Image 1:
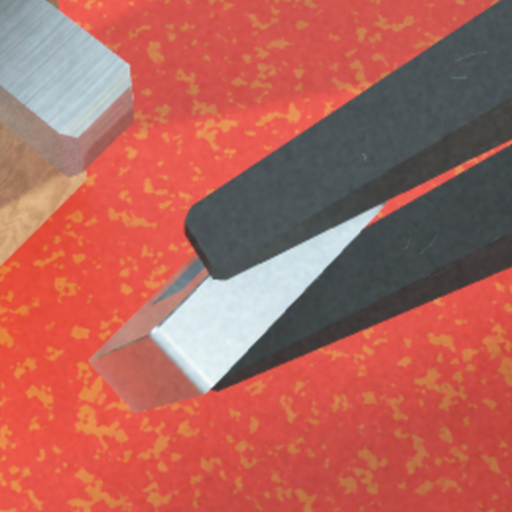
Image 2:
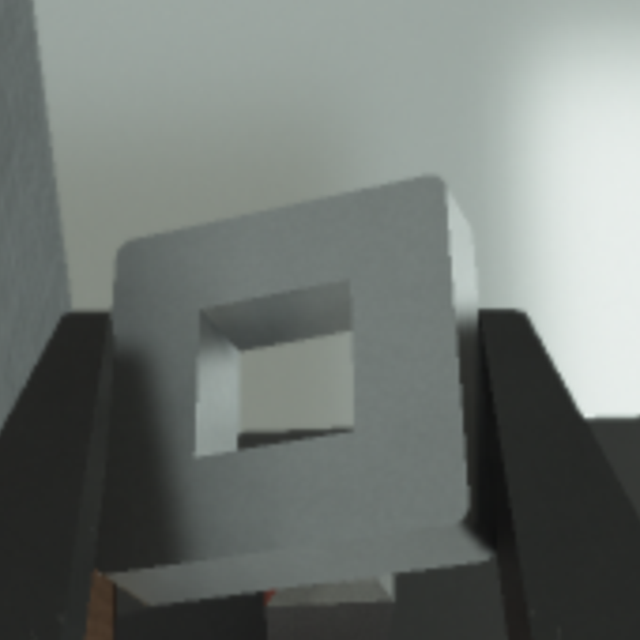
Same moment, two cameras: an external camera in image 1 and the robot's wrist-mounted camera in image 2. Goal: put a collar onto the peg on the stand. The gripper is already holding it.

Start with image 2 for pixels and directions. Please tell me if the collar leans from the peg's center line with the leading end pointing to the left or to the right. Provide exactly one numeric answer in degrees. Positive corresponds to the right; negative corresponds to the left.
21
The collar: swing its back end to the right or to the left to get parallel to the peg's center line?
right
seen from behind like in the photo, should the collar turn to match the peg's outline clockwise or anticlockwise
anticlockwise
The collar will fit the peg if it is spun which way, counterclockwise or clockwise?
counterclockwise
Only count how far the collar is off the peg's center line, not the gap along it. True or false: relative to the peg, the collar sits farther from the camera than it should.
True
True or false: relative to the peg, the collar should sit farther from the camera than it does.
False
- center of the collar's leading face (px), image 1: (205,258)
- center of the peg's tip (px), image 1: (106,129)
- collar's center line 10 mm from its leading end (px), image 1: (250,305)
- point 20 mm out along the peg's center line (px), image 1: (200,204)
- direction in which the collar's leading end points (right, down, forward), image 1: [-0.68, -0.73, 0.02]
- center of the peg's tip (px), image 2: (326,535)
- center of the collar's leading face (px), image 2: (311,408)
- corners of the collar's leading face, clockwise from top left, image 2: (158,286), (472,222), (500,560), (139,608)
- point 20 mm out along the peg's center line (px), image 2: (329,475)
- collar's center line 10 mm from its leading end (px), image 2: (278,371)
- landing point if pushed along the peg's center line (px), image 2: (309,493)
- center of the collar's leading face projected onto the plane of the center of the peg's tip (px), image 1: (83,158)
